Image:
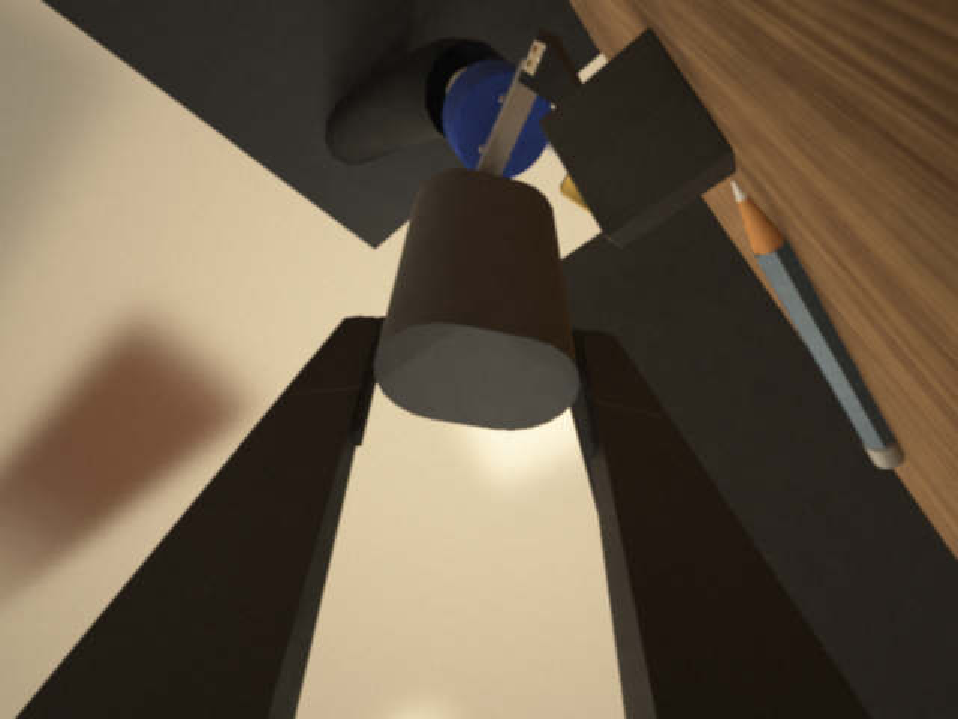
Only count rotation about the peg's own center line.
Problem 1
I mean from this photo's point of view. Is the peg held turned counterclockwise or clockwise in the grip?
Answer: clockwise

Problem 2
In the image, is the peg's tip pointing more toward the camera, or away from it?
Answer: away
